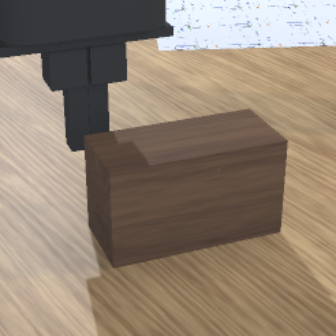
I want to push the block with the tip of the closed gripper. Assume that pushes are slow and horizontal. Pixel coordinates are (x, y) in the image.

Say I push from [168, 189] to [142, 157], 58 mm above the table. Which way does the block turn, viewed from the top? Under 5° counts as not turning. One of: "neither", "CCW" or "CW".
CW
